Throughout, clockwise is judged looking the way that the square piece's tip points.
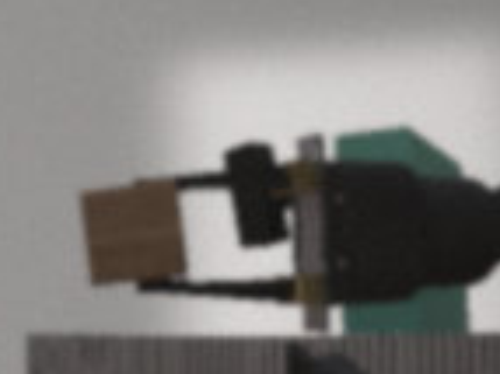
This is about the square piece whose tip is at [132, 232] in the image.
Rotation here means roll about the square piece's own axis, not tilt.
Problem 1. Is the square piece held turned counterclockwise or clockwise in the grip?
Clockwise
